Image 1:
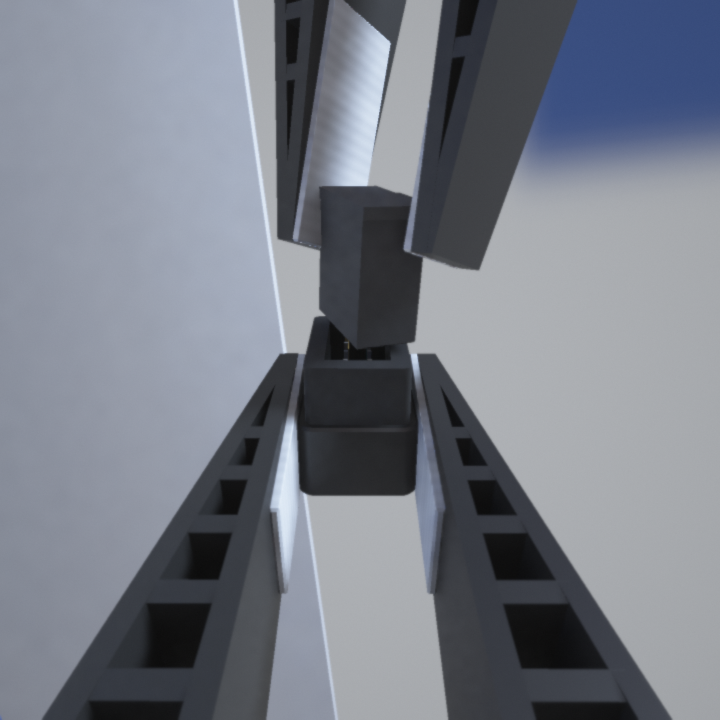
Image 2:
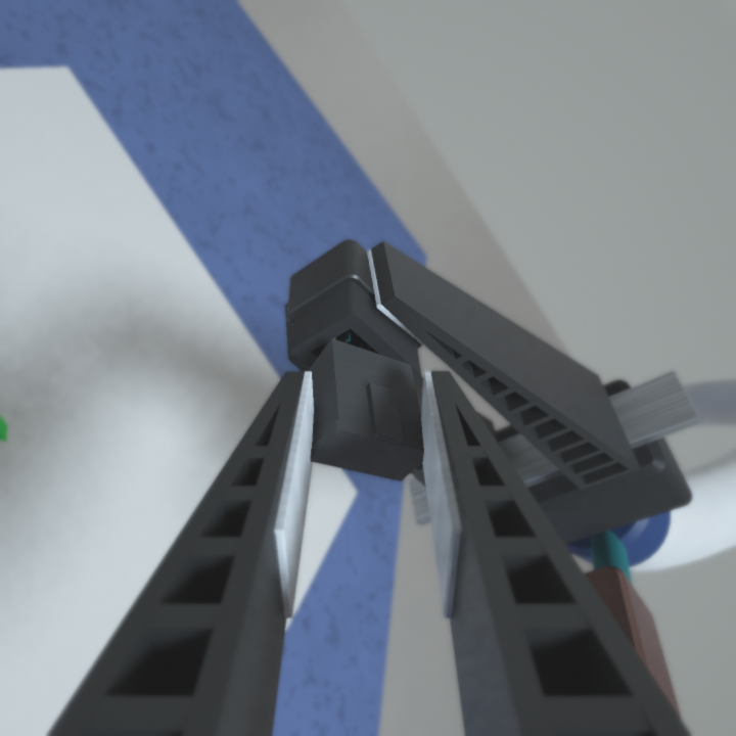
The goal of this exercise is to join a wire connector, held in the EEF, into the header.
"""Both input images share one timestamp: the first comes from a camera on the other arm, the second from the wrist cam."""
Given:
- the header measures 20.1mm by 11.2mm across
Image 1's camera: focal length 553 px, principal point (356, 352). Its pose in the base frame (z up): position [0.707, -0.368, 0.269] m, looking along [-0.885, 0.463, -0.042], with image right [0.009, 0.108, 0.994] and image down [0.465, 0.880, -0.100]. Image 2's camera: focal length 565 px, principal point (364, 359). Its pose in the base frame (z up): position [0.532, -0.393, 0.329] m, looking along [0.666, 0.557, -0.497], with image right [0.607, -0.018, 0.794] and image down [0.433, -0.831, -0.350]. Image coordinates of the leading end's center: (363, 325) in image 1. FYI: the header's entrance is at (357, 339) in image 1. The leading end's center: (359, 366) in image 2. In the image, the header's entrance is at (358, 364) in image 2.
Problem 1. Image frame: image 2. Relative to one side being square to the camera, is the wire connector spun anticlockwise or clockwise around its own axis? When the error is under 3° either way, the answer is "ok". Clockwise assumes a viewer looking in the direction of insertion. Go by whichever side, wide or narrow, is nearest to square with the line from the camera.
Clockwise
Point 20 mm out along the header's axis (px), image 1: (357, 228)
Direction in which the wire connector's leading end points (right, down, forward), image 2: [-0.10, -0.74, 0.66]
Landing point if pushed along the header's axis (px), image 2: (359, 359)
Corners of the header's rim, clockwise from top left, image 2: (310, 352), (350, 328), (404, 376), (366, 395)
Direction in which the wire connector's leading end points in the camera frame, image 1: [-0.04, 0.91, 0.41]
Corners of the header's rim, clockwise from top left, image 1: (329, 321), (385, 321), (391, 360), (324, 360)
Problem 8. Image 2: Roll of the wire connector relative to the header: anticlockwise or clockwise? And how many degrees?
Anticlockwise, 22°
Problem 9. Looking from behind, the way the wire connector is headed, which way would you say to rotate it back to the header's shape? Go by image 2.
Clockwise.
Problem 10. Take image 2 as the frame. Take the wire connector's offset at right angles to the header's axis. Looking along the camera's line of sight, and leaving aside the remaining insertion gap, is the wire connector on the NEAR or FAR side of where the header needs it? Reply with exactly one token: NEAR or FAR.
NEAR
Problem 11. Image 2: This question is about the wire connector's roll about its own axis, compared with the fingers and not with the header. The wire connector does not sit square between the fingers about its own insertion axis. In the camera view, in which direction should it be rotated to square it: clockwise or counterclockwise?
Counterclockwise
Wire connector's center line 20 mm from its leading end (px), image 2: (369, 442)
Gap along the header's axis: 2.1 mm
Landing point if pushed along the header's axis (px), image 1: (363, 336)
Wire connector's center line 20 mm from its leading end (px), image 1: (369, 215)
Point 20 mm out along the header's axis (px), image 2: (362, 438)
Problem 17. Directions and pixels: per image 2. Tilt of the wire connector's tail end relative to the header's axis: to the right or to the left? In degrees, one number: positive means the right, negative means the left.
3
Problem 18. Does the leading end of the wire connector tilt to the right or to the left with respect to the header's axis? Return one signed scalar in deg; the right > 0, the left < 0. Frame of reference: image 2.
-3
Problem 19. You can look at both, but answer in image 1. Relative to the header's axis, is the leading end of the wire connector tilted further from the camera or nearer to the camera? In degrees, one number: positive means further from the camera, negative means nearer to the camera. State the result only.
2
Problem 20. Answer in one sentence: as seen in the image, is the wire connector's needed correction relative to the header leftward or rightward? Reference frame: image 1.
Its needed correction is leftward.
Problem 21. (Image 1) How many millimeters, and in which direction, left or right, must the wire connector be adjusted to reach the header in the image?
1.1 mm, left
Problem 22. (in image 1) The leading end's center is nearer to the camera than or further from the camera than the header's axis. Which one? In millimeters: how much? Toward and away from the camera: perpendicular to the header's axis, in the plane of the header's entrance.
Further, 1.3 mm
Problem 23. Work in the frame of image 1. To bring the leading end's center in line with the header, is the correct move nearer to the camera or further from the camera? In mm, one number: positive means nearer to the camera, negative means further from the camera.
1.3
